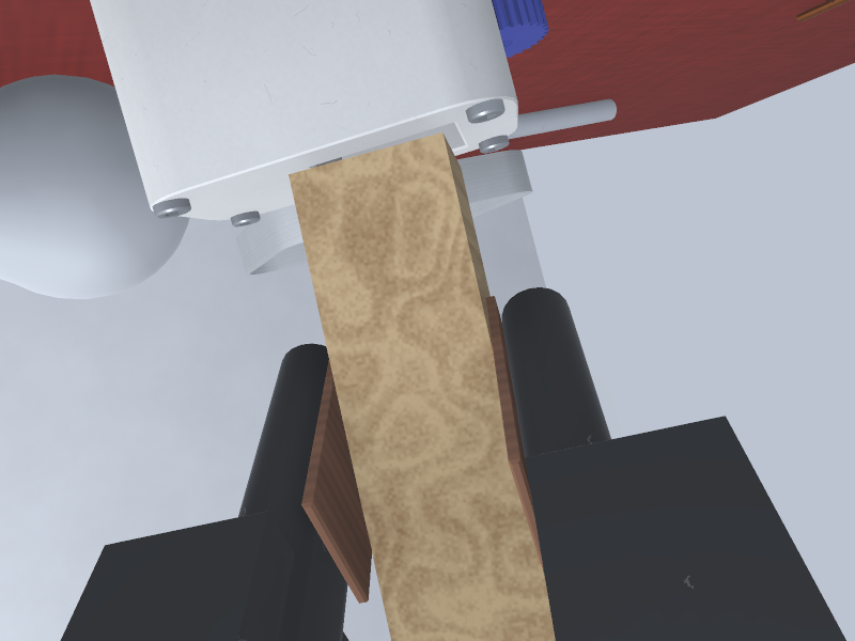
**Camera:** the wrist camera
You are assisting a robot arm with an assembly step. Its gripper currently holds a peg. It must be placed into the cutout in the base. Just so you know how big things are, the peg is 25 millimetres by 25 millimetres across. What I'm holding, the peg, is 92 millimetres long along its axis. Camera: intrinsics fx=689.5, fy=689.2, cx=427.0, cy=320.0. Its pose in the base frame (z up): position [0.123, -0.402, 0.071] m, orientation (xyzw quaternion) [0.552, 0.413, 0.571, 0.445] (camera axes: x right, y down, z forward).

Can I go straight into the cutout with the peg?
No. Swing the peg's back end 2.5 degrees right and 4.6 degrees to the far side, pivoting on its leading end. Move the peg 3.0 mm right and 11.2 mm to the far side. Then push it straight in.

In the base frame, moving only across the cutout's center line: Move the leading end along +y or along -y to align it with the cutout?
+y

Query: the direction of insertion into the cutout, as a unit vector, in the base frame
[0.00, 0.00, -1.00]

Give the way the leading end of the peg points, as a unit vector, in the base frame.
[0.08, 0.04, -1.00]

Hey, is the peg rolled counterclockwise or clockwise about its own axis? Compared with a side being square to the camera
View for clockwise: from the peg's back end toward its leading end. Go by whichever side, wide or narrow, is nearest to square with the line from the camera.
Counterclockwise

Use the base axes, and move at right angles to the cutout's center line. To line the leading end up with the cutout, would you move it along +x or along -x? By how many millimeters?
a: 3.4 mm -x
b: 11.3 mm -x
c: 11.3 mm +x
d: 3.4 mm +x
c
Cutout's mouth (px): (395, 156)
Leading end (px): (382, 170)
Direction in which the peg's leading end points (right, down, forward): [-0.22, -0.98, 0.03]
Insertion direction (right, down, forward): [-0.26, -0.96, -0.05]
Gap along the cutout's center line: 3.9 mm
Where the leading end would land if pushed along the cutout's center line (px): (376, 148)
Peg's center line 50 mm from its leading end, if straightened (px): (458, 448)
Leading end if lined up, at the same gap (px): (401, 176)
